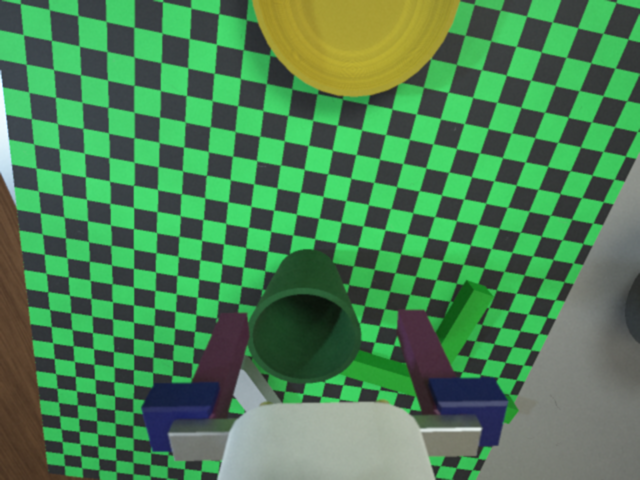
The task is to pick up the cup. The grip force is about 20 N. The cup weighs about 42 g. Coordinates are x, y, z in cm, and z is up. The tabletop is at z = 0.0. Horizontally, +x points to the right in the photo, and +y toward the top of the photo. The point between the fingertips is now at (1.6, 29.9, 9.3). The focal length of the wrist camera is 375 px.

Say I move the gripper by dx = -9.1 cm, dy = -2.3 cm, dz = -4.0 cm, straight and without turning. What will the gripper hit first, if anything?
The cup

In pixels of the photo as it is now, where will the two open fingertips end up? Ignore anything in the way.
(109, 317) and (226, 314)

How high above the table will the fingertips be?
5.3 cm

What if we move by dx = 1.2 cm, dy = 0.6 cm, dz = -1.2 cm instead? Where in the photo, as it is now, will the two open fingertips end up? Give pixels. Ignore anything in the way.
(276, 298) and (417, 296)

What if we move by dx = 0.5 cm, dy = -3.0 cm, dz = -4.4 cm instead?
(272, 322) and (386, 320)

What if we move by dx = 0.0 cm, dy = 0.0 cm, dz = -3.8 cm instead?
(260, 284) and (383, 282)

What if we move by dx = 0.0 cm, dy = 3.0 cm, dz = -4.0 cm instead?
(257, 234) and (386, 231)

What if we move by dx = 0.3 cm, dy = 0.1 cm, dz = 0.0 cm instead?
(254, 321) and (402, 318)

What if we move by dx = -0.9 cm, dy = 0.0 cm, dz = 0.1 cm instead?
(230, 324) and (378, 321)

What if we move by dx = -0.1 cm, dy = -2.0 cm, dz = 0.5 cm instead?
(248, 363) and (393, 360)

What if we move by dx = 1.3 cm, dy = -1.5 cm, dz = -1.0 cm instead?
(278, 336) and (415, 334)
